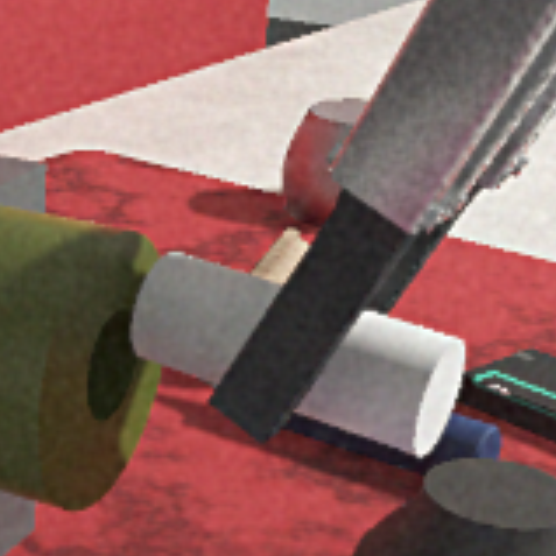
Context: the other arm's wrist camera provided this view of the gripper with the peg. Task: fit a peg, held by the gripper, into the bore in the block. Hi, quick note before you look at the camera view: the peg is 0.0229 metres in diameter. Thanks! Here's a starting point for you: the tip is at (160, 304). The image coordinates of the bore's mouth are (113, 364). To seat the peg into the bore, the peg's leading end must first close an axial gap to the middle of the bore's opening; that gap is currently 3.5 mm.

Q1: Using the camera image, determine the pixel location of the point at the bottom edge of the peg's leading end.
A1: (143, 357)
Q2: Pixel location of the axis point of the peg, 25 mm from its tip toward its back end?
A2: (270, 341)
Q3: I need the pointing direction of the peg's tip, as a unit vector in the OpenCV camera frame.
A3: [-0.81, -0.30, 0.50]
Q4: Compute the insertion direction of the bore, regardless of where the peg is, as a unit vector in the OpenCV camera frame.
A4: [-0.86, -0.20, 0.47]
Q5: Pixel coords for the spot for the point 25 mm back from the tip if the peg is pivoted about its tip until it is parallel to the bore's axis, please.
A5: (275, 329)
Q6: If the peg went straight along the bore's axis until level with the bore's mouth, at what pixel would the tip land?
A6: (145, 301)
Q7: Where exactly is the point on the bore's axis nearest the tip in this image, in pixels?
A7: (128, 368)
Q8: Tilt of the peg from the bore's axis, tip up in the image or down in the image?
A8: up
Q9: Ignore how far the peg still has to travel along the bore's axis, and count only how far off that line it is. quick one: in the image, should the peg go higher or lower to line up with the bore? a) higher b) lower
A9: b
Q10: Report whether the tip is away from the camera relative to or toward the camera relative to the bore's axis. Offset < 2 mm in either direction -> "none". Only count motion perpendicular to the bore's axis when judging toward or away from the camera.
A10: away
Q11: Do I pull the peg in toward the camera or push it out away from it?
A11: Pull it in toward the camera, 8.9 mm.
